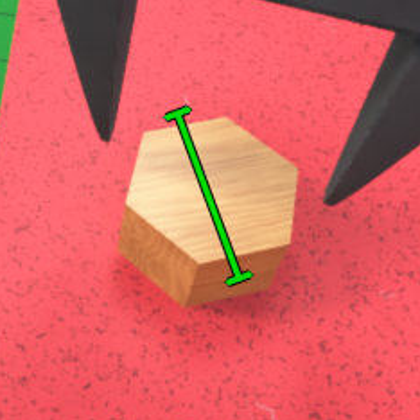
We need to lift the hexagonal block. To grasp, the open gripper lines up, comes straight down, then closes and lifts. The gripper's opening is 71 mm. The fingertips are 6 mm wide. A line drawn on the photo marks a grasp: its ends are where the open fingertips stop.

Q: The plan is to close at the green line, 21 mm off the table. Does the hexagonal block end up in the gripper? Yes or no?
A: Yes
